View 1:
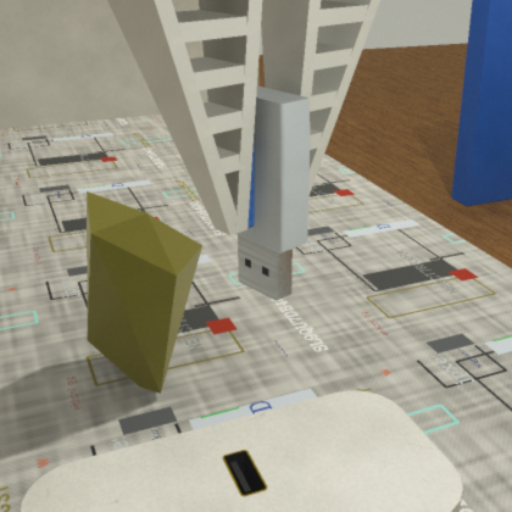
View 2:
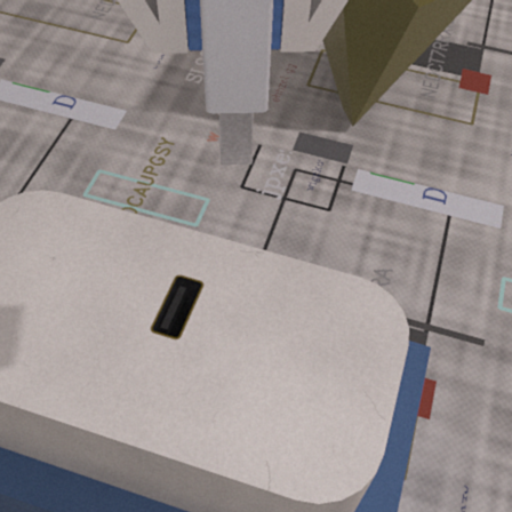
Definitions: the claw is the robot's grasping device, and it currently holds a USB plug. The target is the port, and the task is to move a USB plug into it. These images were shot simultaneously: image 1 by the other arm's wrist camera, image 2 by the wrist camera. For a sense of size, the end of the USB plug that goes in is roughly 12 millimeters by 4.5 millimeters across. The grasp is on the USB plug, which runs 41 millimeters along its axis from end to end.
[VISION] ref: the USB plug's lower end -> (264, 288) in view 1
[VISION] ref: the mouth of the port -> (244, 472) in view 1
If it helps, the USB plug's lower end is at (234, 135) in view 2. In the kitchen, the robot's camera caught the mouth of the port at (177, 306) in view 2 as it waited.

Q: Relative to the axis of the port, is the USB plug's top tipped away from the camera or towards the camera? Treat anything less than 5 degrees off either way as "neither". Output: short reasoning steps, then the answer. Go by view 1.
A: Leading end at (264, 288)
30 mm back along its center line: (264, 151)
If it were straight, that would be at (264, 151)
The difference has a component of 0.0 px away from the camera
At about 1.51 px/mm, that's 0.0 / 1.51 = 0.0 mm
Its top leans asin(0.0 / 30) = 0° that way
Answer: neither
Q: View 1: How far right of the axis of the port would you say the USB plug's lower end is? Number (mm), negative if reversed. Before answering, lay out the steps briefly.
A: Leading end at (264, 288), port at (244, 472)
Gap along the axis ≈ 38.6 mm
Pushed straight in, it lands at (264, 436)
Its miss has a component of 20.7 px right
Scale that way ≈ 4.49 px/mm
Offset = 20.7 / 4.49 = 4.6 mm
Answer: 4.6
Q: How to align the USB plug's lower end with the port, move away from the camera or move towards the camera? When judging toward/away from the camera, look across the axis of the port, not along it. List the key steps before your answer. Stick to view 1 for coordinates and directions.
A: View 1: leading end at (264, 288), port at (244, 472)
View 2: leading end at (234, 135), port at (177, 306)
Let g be the gap along the axis, d the offset away from view 1's camera, and s the offset to the right in view 1
s ≈ 4.6 mm
In view 1 it looks 36.3 mm out along the axis: 0.74 g + 0.67 d - 0.01 s = 36.3
In view 2 it looks 11.6 mm across the axis (right is positive): 0.76 d + 0.65 s = 11.6
Solving: g = 38.9 mm, d = 11.3 mm
Answer: Towards
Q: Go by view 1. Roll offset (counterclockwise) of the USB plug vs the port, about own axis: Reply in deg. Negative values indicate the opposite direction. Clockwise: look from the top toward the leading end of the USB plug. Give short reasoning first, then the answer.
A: Across its leading end, its midline runs from (256, 291) to (272, 284)
Matched to the port, that would run from (254, 290) to (274, 286)
So it's rolled about 22° counterclockwise
Answer: 22
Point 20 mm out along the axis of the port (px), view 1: (243, 395)
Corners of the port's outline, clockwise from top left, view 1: (223, 456), (245, 450), (266, 488), (242, 496)
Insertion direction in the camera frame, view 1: [-0.02, 0.92, 0.38]
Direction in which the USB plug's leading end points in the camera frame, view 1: [-0.02, 0.92, 0.38]
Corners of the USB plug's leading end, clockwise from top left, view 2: (218, 106), (248, 106), (252, 165), (220, 166)
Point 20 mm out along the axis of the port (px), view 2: (168, 243)
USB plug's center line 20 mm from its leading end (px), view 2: (234, 14)
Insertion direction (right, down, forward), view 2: [-0.04, 0.55, 0.83]
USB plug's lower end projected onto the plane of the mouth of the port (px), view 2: (235, 280)
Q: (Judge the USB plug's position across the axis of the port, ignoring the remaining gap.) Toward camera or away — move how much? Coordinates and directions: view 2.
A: 4.9 mm toward the camera.
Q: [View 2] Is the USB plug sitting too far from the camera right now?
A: Yes
